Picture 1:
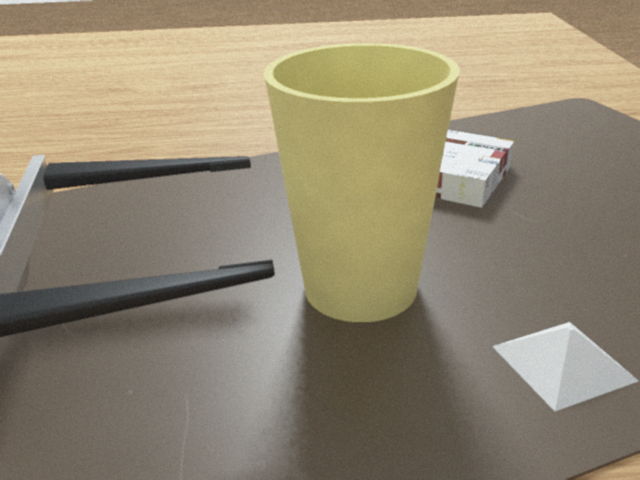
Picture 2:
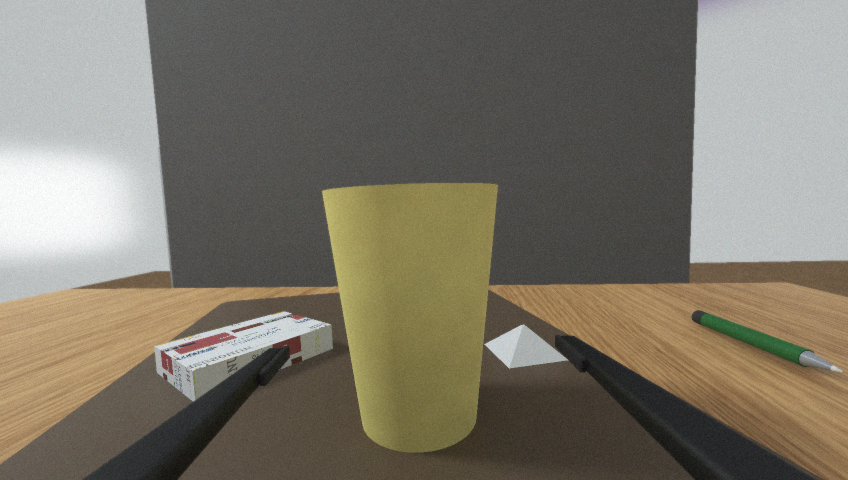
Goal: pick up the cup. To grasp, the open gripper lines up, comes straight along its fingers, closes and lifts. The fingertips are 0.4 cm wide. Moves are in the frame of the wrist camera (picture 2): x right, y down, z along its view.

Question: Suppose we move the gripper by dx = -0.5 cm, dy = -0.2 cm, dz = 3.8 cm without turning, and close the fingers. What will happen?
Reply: It's held firmly, and lifts cleanly.

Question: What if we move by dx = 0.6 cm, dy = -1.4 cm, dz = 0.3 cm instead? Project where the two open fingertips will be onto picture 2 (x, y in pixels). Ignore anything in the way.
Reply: (307, 310) and (567, 300)

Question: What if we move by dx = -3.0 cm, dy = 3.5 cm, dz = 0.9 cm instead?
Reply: (218, 437) and (466, 426)

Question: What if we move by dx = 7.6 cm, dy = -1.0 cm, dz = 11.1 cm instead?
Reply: (466, 284) and (607, 279)
